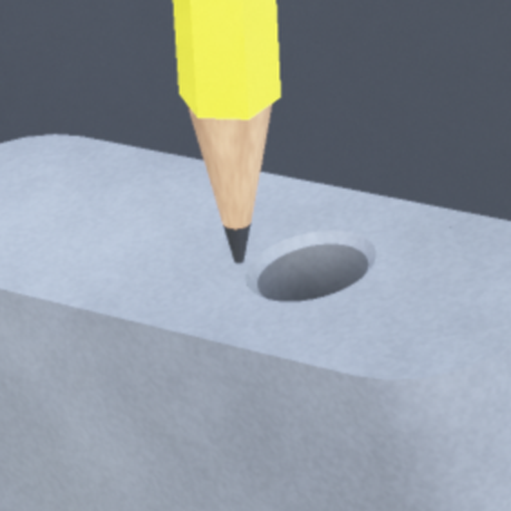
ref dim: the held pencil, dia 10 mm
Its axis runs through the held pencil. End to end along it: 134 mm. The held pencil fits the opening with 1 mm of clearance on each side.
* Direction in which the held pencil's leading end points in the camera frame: [0.10, 0.84, 0.53]
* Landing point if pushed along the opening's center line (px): [262, 352]
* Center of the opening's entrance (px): [310, 265]
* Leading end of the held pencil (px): [239, 261]
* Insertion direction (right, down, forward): [0.27, 0.85, 0.44]
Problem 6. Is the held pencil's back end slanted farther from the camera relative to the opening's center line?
No
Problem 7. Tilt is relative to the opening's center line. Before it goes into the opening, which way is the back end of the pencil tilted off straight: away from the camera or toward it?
The back end is tilted 5.2° toward the camera.
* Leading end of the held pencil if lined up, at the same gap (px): [288, 176]
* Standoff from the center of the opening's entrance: 11.2 mm
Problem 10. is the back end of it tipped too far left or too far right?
right
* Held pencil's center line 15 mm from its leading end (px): [232, 136]
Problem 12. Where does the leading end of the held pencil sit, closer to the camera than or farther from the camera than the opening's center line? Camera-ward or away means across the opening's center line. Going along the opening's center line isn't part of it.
Closer
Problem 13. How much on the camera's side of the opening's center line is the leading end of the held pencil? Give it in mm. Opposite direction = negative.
15.1
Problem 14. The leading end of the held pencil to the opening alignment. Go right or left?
Right
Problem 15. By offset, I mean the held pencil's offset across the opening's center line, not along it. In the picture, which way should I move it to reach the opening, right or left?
right
